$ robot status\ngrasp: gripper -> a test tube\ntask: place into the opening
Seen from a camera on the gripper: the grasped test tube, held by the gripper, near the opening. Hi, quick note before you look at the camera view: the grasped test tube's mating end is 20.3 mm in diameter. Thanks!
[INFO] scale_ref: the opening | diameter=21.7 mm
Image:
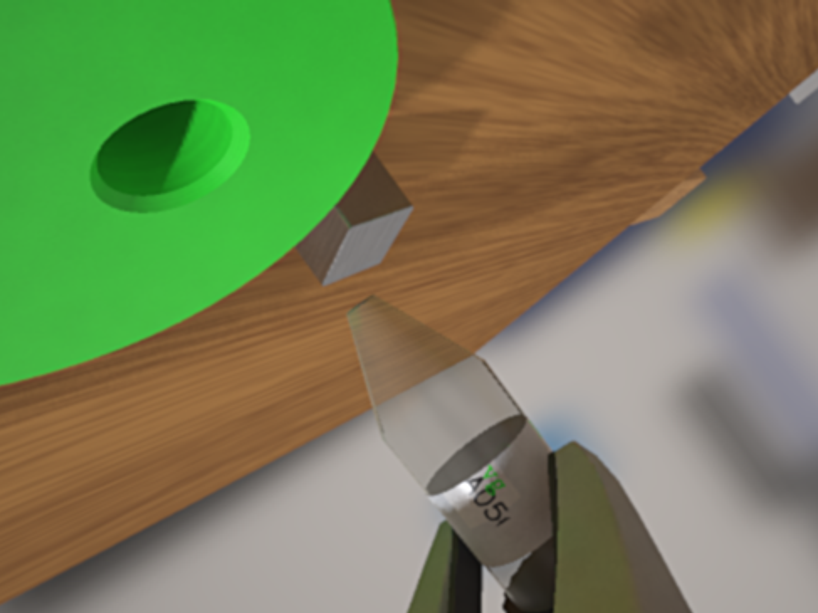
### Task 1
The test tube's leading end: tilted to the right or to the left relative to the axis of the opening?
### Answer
left

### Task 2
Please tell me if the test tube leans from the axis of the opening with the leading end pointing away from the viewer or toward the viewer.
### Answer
toward

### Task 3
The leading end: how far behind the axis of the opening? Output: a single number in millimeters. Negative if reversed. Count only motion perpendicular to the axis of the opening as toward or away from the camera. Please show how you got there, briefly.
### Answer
Leading end at (360, 304), opening at (176, 160)
Gap along the axis ≈ 37.4 mm
Pushed straight in, it lands at (219, 107)
Its miss has a component of 25.6 px toward the viewer
Scale that way ≈ 4.19 px/mm
Offset = 25.6 / 4.19 = 6.1 mm
Answer: -6.1
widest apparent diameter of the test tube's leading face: 33 px
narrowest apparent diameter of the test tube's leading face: 2 px
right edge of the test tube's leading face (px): (373, 294)
